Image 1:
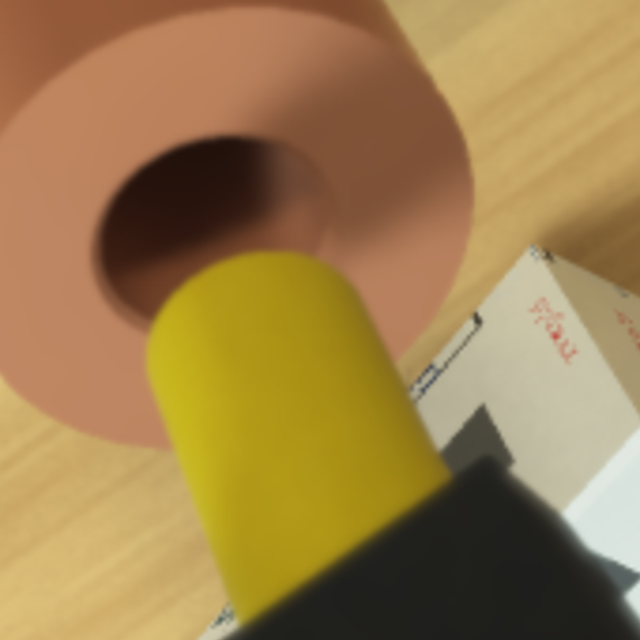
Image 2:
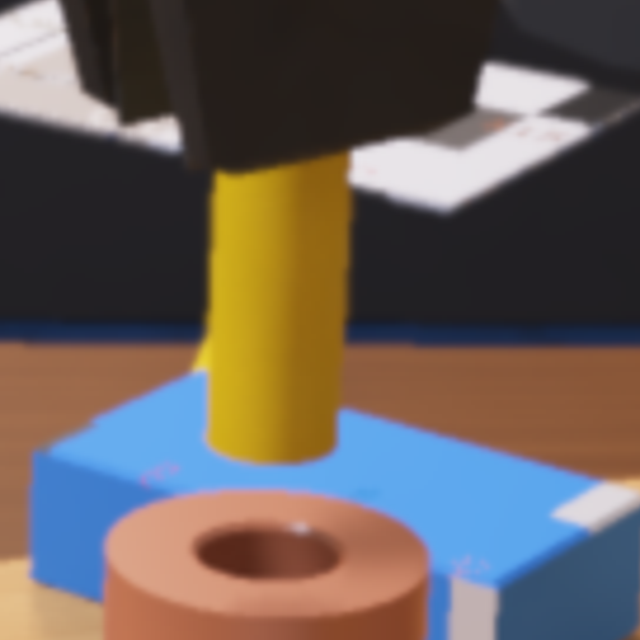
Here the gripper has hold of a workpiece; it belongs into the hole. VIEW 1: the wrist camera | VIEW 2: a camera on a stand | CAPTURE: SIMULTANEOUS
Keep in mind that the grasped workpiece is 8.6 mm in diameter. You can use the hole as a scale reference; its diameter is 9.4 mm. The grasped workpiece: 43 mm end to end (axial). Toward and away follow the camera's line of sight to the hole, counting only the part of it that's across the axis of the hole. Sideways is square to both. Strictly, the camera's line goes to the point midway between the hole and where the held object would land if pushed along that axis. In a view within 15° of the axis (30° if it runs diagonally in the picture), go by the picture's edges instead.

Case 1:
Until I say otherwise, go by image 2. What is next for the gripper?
It's lined up and straight, so slide it straight in.
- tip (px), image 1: [257, 346]
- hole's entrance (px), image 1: [214, 240]
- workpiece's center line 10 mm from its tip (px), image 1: [324, 502]
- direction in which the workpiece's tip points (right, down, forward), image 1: [-0.04, -0.55, 0.83]
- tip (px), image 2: [271, 441]
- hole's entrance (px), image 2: [268, 550]
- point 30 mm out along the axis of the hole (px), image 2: [288, 112]
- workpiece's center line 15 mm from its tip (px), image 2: [281, 222]
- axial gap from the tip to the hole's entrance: 7.7 mm
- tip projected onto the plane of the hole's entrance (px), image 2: [267, 551]
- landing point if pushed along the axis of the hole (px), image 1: [212, 242]
